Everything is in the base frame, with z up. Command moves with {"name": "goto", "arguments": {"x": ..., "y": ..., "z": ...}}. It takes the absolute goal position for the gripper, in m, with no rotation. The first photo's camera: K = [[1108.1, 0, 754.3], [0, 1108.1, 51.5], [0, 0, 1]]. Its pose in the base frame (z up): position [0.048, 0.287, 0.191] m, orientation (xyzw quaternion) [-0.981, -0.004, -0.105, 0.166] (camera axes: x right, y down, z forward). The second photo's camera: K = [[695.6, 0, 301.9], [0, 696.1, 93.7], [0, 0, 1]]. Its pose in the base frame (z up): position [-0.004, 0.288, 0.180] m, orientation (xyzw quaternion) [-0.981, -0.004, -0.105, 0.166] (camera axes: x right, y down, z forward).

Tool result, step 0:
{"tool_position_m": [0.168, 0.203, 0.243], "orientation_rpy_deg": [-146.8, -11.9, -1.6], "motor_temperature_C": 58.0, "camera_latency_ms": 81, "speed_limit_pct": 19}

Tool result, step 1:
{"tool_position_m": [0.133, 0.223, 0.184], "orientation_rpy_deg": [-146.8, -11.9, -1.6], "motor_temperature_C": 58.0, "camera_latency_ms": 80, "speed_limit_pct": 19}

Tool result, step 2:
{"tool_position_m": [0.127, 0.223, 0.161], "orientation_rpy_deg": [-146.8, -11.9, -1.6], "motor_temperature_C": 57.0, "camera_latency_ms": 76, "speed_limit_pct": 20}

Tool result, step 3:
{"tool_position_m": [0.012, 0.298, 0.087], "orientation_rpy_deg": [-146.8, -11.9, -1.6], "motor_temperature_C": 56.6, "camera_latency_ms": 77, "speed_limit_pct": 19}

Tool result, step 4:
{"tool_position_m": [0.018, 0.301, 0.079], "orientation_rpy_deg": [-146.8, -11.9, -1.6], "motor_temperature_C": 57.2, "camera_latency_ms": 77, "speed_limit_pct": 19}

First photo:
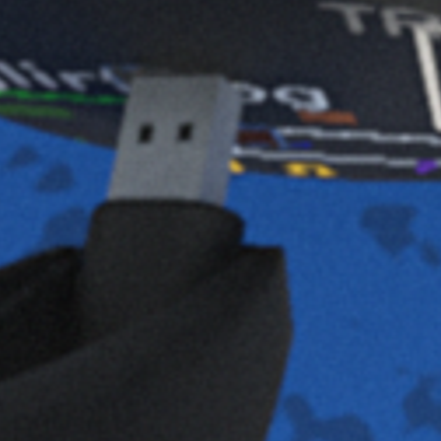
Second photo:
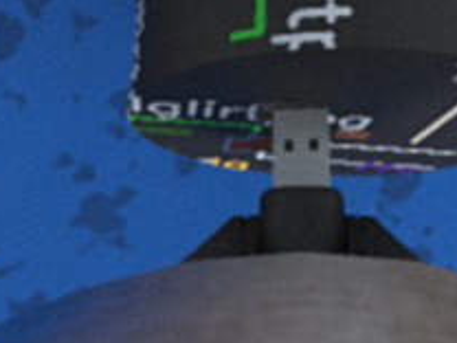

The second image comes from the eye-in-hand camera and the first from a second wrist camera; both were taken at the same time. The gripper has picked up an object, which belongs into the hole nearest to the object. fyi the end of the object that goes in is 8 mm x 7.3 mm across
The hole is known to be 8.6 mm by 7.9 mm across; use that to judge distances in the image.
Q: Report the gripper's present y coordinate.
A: 0.301 m
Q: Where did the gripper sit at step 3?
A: [0.012, 0.298, 0.087]
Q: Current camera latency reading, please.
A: 77 ms
